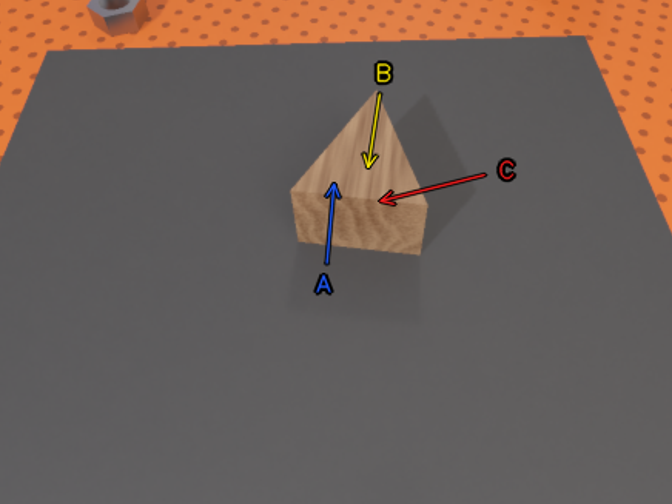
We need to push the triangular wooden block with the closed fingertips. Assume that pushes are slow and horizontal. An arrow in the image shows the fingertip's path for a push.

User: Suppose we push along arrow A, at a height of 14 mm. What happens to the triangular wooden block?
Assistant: It slides, and turns clockwise by about 30° (seen from above).
